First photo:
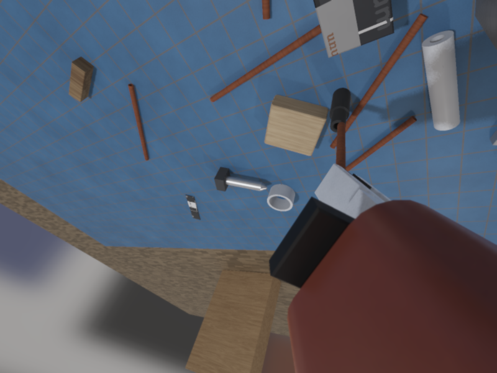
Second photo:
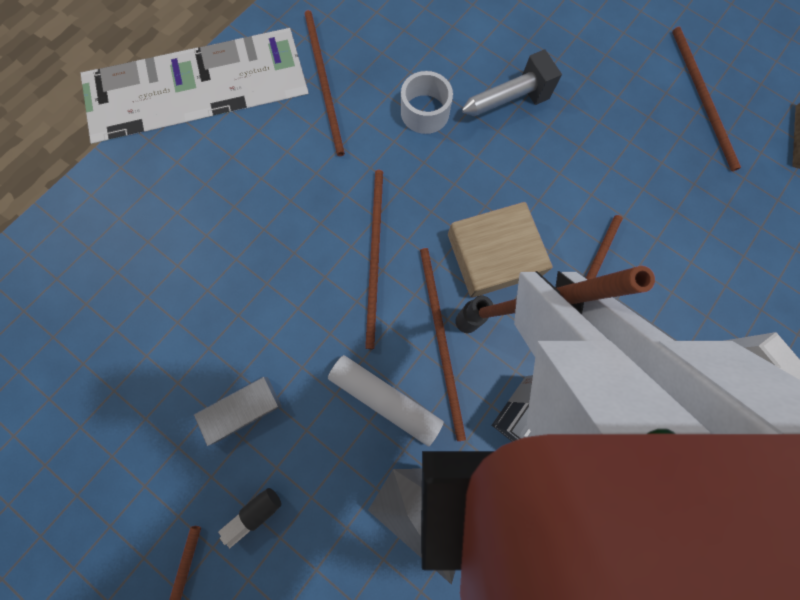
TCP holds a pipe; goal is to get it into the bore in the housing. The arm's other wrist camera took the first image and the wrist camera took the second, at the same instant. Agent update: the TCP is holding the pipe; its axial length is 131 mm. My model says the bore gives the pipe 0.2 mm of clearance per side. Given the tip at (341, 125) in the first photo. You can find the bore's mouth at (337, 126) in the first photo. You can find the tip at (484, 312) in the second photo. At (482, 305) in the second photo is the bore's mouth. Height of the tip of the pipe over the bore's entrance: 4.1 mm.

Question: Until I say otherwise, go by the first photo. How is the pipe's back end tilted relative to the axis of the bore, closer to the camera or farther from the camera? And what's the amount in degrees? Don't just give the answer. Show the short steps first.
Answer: If it were straight, the pipe would be seen about 34° from end-on
It's seen about 26° from end-on
Its back end leans 34 - 26 = 8° closer to the camera, so its tip points farther from the camera
So: 8° closer
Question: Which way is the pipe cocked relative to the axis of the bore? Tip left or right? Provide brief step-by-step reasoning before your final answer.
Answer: Tip at (341, 125)
50 mm back along its center line: (340, 160)
If it were straight, that would be at (336, 168)
The difference has a component of 2.9 px right
At about 1.58 px/mm, that's 2.9 / 1.58 = 1.8 mm
Its back end leans asin(1.8 / 50) = 2° that way, so its tip points left
So: left
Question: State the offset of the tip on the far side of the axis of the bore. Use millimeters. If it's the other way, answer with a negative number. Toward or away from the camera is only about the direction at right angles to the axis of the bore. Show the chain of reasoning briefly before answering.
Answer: The first photo: tip at (341, 125), bore at (337, 126)
The second photo: tip at (484, 312), bore at (482, 305)
Let g be the gap along the axis, d the offset away from the first photo's camera, and s the offset to the right in the first photo
s ≈ 2.8 mm
In the first photo it looks -0.9 mm out along the axis: 0.57 g + 0.82 d - 0.01 s = -0.9
In the second photo it looks 3.3 mm across the axis (right is positive): -0.98 d - 0.2 s = 3.3
Solving: g = 4.1 mm, d = -3.9 mm
So: -3.9
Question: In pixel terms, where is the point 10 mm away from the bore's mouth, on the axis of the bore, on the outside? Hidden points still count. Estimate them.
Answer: (336, 133)
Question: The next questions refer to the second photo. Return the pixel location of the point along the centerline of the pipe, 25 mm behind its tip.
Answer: (498, 309)
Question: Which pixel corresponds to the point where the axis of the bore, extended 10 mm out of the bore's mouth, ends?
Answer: (486, 301)
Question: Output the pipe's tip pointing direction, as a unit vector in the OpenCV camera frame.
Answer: [-0.08, 0.07, 0.99]
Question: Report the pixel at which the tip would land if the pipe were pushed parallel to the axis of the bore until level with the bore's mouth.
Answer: (482, 314)
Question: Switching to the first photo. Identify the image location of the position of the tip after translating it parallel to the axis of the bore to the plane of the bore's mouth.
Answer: (341, 122)
